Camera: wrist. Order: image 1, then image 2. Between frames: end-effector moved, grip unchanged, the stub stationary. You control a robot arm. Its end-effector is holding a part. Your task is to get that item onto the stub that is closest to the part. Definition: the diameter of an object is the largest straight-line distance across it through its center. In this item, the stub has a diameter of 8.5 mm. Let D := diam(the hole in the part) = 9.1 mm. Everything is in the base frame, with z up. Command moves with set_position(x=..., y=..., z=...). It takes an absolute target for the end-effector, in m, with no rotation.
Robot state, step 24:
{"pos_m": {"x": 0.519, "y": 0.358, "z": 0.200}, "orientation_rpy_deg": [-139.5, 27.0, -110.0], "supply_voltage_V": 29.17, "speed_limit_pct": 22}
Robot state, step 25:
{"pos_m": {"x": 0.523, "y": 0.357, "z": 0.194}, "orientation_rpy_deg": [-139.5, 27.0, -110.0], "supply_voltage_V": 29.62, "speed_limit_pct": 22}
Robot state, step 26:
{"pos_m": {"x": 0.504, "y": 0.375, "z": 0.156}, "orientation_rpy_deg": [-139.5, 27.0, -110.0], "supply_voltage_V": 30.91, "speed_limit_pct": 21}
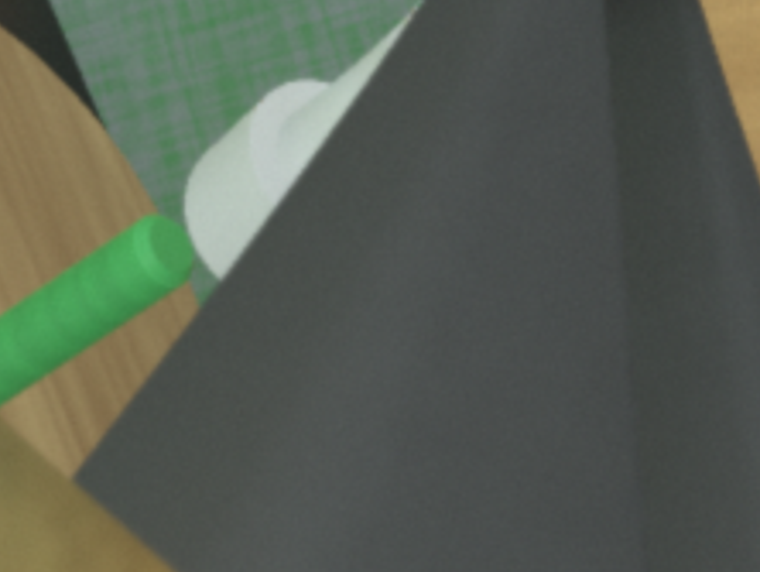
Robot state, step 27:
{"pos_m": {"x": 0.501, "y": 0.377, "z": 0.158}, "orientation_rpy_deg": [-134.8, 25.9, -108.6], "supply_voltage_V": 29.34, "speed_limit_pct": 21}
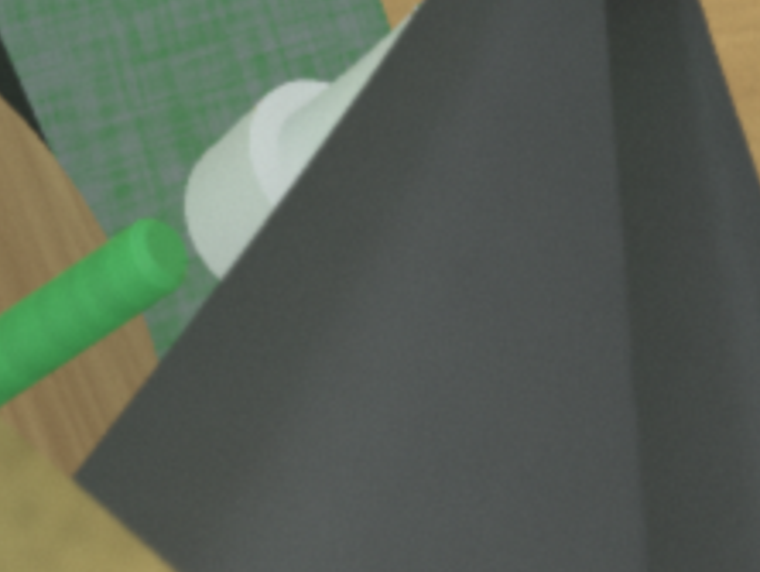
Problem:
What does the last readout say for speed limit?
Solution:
21%
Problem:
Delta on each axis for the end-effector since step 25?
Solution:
{"x": -0.022, "y": 0.020, "z": -0.036}
